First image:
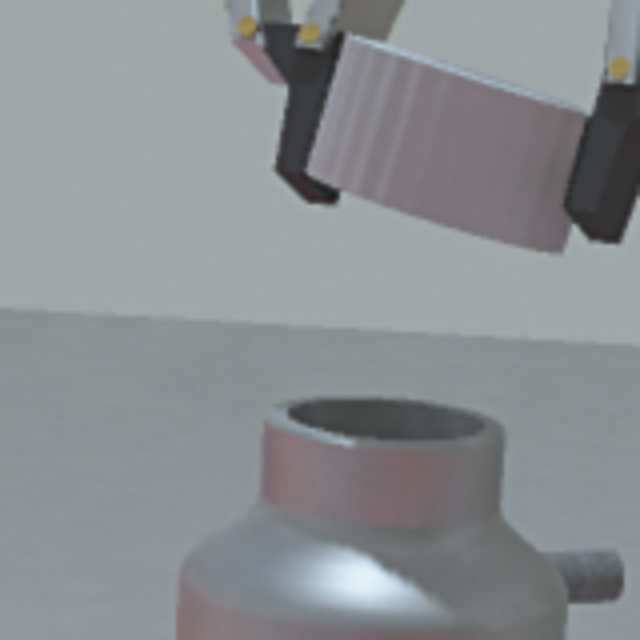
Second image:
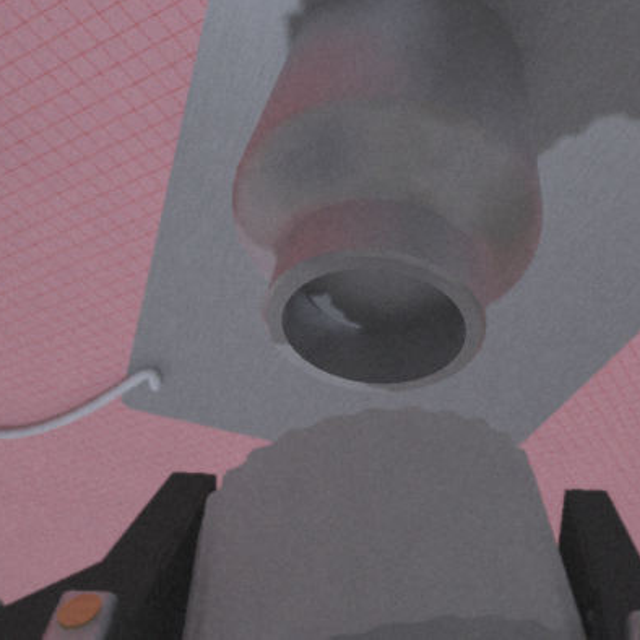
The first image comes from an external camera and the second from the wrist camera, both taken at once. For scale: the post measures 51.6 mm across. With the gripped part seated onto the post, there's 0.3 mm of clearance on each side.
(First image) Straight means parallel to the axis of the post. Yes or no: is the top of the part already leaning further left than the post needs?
no

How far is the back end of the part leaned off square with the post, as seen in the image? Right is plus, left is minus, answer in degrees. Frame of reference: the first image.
13°

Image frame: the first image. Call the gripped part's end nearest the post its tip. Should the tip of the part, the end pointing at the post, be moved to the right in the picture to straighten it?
Yes

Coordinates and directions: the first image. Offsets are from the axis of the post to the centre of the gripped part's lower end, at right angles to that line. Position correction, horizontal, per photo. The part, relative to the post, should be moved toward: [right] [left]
Left

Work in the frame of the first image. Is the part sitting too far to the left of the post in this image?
No

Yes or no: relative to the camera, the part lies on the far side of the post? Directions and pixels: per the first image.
Yes

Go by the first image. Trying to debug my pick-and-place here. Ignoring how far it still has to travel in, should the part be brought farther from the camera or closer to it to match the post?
Closer

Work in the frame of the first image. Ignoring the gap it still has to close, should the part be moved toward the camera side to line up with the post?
Yes

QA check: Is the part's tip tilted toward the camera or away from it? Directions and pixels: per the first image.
The tip is tilted 3° toward the camera.

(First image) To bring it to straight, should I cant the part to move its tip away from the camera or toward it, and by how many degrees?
Tip away from the camera, 3°

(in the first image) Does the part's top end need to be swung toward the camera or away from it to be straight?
The top end needs to be swung toward the camera.
